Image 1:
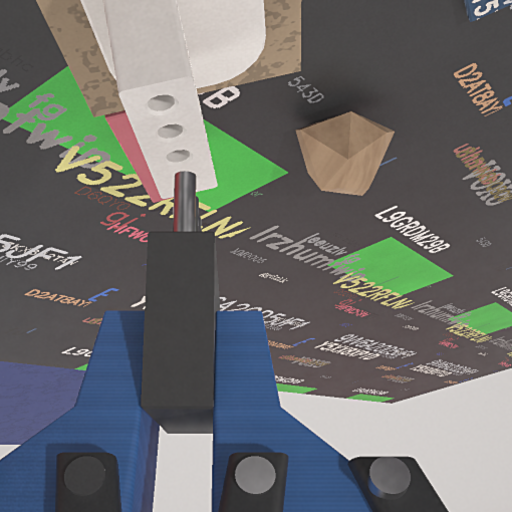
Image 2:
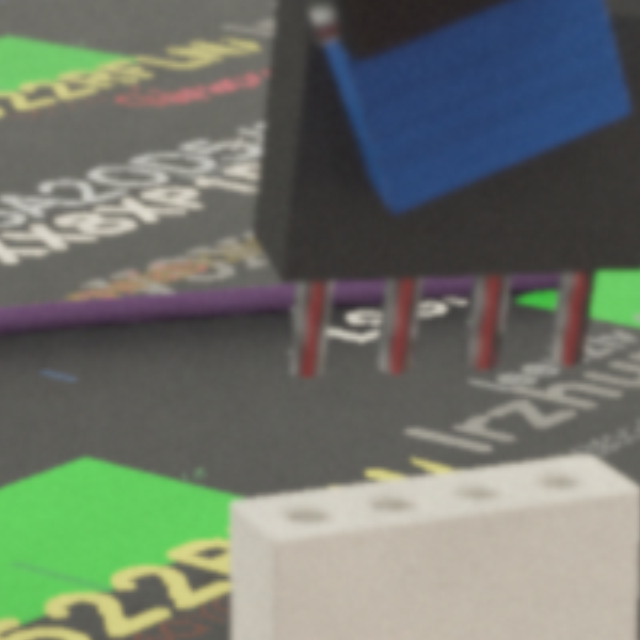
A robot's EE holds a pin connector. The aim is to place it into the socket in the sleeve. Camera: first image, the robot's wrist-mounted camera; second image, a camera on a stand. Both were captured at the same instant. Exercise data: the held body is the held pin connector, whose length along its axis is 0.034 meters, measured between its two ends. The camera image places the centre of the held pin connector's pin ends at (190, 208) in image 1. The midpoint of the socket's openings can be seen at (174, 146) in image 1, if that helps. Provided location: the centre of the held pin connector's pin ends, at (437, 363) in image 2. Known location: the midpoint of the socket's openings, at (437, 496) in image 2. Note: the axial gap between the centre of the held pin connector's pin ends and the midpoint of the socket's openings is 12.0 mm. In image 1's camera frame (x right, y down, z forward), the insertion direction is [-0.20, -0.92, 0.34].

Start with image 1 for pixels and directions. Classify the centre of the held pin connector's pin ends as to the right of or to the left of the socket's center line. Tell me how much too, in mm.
0 mm
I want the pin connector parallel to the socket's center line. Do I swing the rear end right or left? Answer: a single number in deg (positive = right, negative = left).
12
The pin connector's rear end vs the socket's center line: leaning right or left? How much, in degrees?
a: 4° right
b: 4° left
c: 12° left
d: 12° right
c
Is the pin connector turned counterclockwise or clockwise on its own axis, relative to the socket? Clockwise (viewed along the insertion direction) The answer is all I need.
clockwise
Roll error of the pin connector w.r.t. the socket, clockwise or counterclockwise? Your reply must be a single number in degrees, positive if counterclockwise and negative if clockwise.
-5
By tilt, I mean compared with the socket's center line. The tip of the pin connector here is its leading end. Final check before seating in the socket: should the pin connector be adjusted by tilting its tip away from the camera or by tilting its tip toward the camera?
It should be adjusted by tilting its tip 3° away from the camera.
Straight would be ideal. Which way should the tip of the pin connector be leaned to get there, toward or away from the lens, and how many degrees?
Away from the lens, 3°
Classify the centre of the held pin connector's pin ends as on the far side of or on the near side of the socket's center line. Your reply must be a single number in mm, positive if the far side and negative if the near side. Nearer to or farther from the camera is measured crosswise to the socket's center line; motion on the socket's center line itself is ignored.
0
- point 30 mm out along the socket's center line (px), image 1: (208, 313)
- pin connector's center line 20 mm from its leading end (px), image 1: (187, 329)
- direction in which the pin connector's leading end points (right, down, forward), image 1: [0.00, -0.95, 0.30]
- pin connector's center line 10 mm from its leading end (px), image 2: (451, 259)
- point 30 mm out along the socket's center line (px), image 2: (439, 161)
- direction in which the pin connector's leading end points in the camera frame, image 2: [-0.13, 0.87, 0.48]
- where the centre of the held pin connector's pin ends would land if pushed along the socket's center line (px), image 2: (436, 494)
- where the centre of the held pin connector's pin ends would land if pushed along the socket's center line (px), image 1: (177, 145)
